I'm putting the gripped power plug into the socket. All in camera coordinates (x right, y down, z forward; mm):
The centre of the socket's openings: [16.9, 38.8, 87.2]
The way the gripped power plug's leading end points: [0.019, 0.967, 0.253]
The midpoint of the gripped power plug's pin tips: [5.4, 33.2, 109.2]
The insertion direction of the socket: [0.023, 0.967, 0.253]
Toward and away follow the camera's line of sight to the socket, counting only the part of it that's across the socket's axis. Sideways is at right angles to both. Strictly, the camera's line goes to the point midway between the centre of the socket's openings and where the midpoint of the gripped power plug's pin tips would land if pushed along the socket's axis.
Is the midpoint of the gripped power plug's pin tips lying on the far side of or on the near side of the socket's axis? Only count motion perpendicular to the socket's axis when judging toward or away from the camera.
far side
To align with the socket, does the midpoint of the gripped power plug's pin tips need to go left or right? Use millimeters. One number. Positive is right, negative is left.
14.0
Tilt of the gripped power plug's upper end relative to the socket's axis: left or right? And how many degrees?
0°
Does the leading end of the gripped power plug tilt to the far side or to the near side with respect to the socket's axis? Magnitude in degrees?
0°
